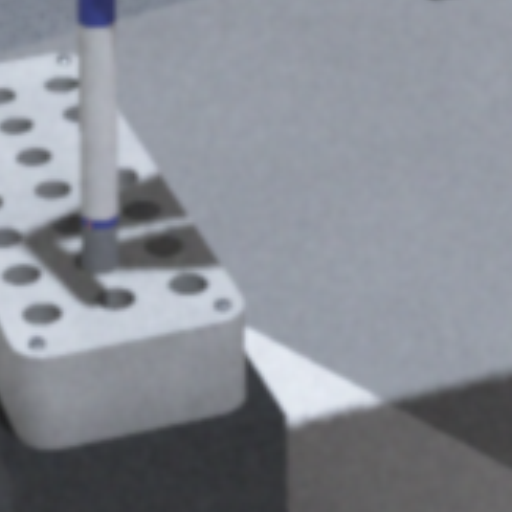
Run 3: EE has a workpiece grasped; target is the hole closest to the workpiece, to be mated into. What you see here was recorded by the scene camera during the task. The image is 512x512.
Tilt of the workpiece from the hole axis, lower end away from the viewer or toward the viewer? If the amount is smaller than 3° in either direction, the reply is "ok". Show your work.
Lower end at (100, 268)
50 mm back along its center line: (97, 68)
If it were straight, that would be at (89, 71)
The difference has a component of 2.9 px away from the viewer
At about 2.16 px/mm, that's 2.9 / 2.16 = 1.3 mm
Its tail end leans asin(1.3 / 50) = 1° that way, so its lower end points toward the viewer
Final answer: ok
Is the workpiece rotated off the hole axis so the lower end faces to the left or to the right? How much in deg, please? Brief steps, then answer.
Lower end at (100, 268)
50 mm back along its center line: (97, 68)
If it were straight, that would be at (89, 71)
The difference has a component of 7.8 px to the right
At about 4.66 px/mm, that's 7.8 / 4.66 = 1.7 mm
Its tail end leans asin(1.7 / 50) = 2° that way, so its lower end points to the left
Final answer: 2° left
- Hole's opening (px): (115, 298)
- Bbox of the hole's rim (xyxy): [95, 287, 136, 310]
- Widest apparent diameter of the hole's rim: 41 px
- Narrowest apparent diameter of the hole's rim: 22 px
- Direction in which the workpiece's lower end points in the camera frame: [0.04, 0.88, 0.47]
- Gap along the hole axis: 9.2 mm
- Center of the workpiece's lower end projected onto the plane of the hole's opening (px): (102, 302)
